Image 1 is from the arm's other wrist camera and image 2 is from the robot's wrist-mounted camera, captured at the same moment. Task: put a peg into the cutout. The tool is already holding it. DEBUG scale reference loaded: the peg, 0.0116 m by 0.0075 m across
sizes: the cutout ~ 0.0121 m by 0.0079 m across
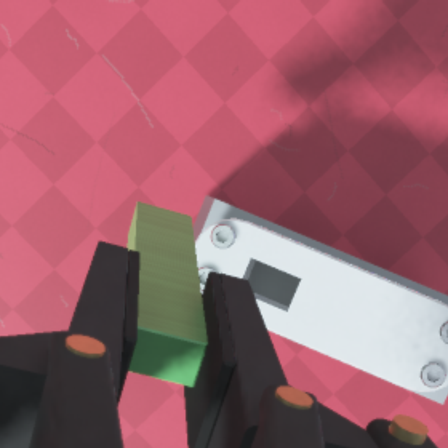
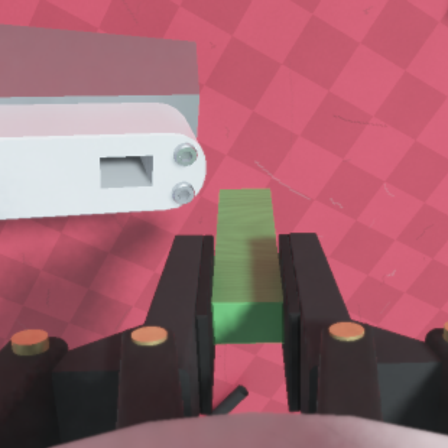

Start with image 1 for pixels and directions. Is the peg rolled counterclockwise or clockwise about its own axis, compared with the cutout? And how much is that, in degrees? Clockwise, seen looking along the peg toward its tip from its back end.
5 degrees counterclockwise
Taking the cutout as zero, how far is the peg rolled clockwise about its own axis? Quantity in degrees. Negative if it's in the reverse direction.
-5
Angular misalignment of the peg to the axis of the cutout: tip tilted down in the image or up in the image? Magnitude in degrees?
19 degrees up
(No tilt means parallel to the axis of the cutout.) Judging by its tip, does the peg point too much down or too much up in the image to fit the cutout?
up
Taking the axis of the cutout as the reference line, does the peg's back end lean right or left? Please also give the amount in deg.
11 degrees right
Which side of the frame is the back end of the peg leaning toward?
Right
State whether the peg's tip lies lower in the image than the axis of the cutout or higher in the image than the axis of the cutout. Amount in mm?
12.7 mm higher
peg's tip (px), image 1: (159, 225)
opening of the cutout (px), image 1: (269, 284)
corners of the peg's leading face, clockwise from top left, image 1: (137, 200), (191, 215), (181, 248), (128, 234)
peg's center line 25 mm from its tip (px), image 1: (160, 264)
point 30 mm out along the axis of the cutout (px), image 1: (256, 290)
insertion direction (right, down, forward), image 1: [0.14, -0.14, 0.98]
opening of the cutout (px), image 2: (126, 172)
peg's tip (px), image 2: (245, 204)
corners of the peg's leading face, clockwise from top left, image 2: (219, 188), (270, 188), (270, 219), (220, 220)
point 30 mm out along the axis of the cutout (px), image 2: (154, 243)
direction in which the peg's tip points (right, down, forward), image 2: [-0.06, -0.45, 0.89]
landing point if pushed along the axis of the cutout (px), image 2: (231, 179)
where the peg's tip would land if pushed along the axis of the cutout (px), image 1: (169, 226)
